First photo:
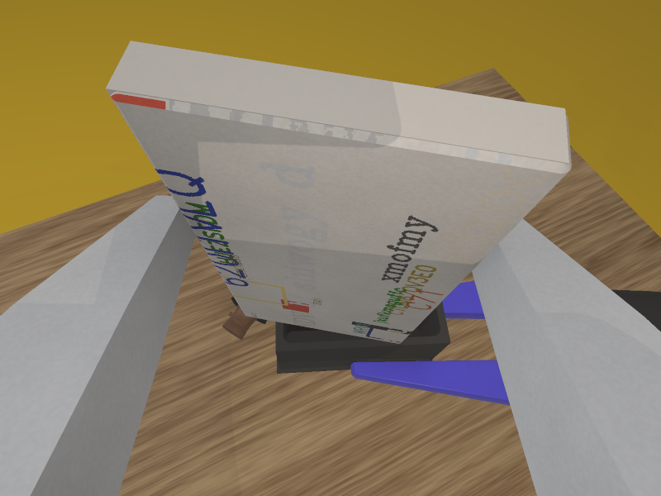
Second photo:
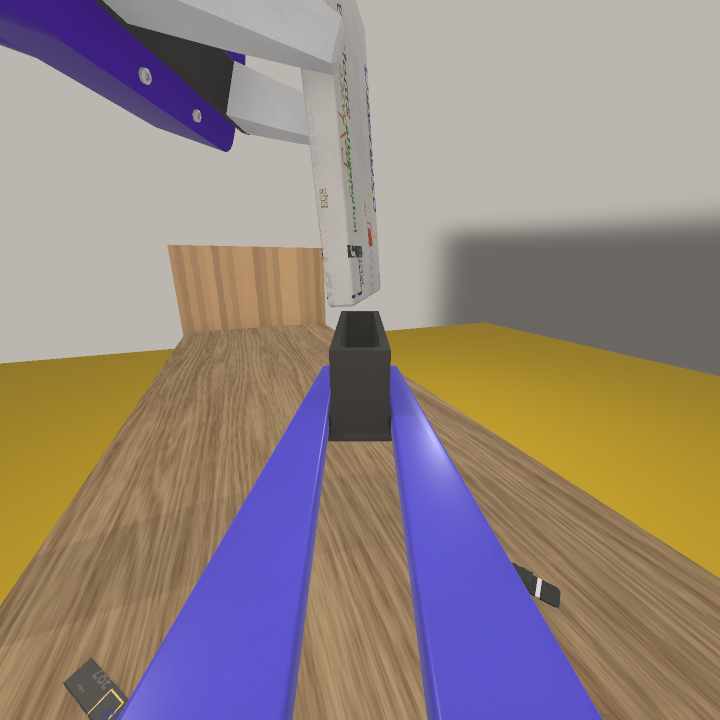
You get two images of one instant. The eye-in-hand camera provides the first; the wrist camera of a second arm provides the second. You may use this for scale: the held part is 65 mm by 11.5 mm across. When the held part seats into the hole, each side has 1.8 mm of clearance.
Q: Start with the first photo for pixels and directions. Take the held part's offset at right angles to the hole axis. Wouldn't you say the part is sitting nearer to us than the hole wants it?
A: Yes

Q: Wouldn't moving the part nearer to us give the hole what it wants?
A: No

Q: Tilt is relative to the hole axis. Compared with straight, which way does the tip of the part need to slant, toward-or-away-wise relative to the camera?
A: Toward the camera

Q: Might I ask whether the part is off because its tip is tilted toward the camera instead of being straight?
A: No

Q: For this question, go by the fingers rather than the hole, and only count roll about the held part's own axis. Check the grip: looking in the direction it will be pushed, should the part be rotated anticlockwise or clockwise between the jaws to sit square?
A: It should be rotated anticlockwise between the jaws.

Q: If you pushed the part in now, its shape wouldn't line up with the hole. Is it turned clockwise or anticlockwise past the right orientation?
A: It's turned clockwise past it.

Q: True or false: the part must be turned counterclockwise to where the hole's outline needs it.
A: True

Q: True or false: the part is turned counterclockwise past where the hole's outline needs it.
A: False

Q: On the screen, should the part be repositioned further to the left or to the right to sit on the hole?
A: It should be repositioned further to the right.

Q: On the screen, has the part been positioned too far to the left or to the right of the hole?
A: It has been positioned too far to the left.

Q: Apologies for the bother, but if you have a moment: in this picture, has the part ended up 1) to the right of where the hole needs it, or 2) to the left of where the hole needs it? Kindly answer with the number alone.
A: 2
